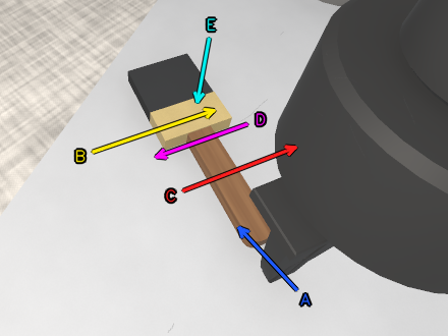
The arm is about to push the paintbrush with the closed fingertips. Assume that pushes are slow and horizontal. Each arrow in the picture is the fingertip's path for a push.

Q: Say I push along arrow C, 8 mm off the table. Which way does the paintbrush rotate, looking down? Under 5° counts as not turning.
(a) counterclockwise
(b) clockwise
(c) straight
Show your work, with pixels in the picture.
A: The push goes from (183, 190) to (295, 147).
In the picture, it goes mostly right.
The center of mass is at (192, 124).
The push's line passes below the center of mass.
Pushing right, below the center of mass, turns it counterclockwise.
Answer: a
